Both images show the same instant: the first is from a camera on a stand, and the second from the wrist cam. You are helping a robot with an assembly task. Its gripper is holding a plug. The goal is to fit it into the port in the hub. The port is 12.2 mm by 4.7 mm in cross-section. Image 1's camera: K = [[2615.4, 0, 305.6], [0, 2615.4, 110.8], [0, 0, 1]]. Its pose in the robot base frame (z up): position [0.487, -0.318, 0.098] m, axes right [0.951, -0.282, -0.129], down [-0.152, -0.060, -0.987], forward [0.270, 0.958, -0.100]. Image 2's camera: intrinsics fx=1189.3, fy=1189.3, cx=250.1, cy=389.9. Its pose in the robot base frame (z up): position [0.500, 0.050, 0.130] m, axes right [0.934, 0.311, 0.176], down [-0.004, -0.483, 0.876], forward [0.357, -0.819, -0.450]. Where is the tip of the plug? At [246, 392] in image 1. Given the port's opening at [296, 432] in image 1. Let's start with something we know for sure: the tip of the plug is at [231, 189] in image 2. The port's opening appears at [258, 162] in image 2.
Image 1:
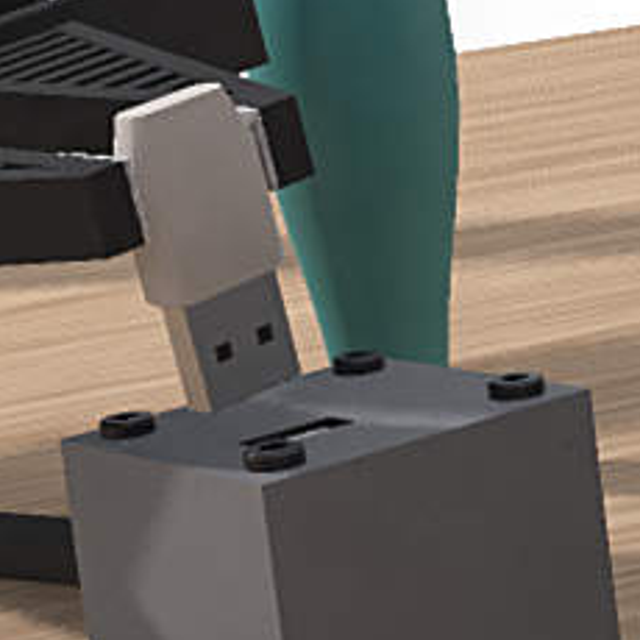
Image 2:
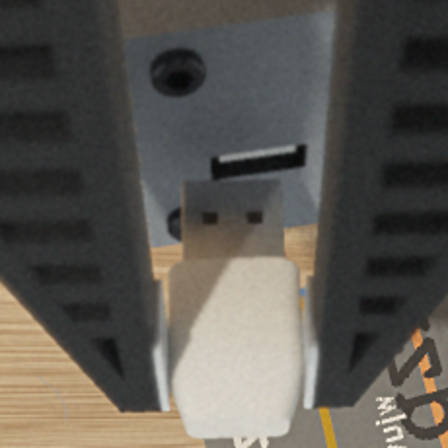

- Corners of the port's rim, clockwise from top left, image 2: [210, 157], [307, 143], [305, 167], [211, 181]
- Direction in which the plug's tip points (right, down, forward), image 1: [0.24, 0.95, 0.19]
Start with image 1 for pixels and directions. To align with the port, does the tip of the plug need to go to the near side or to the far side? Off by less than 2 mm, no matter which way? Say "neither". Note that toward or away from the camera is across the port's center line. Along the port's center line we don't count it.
neither
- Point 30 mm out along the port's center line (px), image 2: [305, 369]
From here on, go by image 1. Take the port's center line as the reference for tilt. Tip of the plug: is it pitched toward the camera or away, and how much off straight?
Away, 5°
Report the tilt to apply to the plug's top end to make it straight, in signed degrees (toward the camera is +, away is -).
-5°
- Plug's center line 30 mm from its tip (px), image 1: [173, 118]
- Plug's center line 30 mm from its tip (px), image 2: [237, 411]
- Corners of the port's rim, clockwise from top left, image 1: [235, 443], [330, 416], [356, 421], [261, 448]
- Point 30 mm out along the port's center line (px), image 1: [259, 149]
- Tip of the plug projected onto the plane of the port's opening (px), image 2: [225, 157]
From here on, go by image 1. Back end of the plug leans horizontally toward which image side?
Left
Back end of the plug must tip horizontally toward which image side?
Right
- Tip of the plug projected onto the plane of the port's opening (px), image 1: [252, 439]
